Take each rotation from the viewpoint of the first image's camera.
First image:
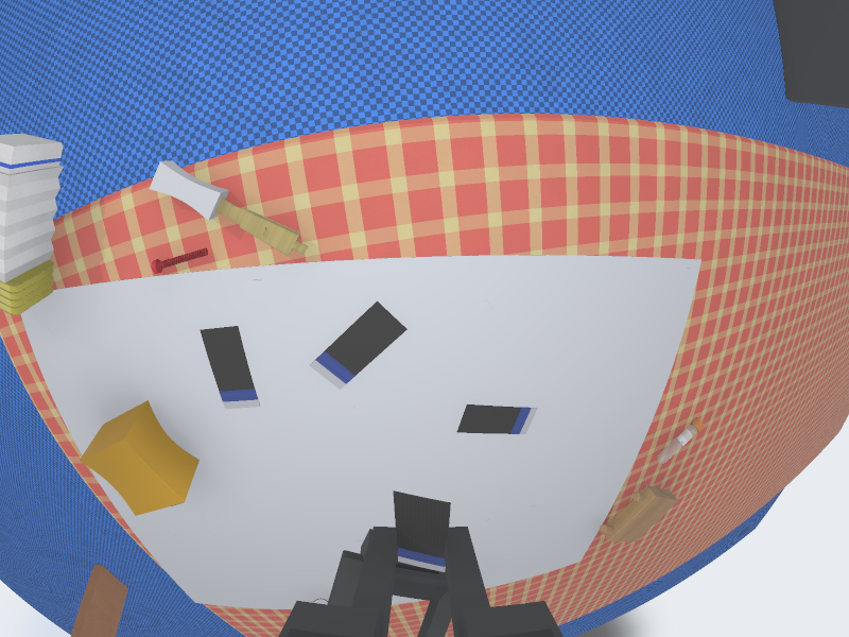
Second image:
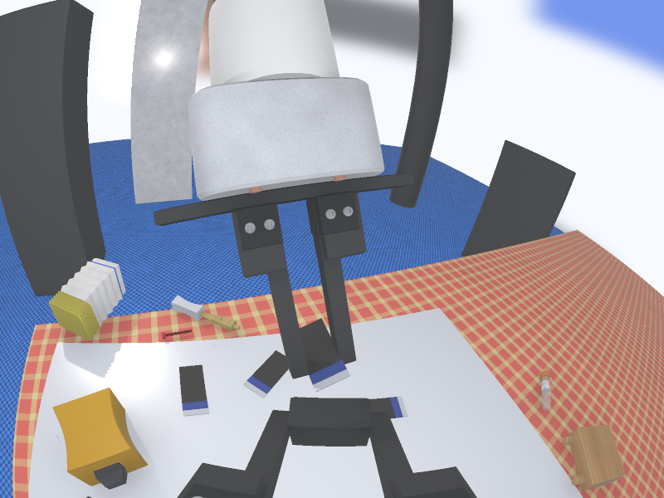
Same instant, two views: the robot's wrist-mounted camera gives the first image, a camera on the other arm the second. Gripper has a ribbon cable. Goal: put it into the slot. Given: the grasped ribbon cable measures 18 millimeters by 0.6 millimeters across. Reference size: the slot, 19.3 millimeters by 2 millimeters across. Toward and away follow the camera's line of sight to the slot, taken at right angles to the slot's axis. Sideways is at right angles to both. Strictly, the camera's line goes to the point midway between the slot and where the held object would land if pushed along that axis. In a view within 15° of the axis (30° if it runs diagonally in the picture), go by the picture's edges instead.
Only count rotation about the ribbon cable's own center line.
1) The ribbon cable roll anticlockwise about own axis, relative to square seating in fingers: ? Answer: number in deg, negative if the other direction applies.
-16

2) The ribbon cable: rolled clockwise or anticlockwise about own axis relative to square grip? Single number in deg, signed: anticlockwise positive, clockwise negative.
-16
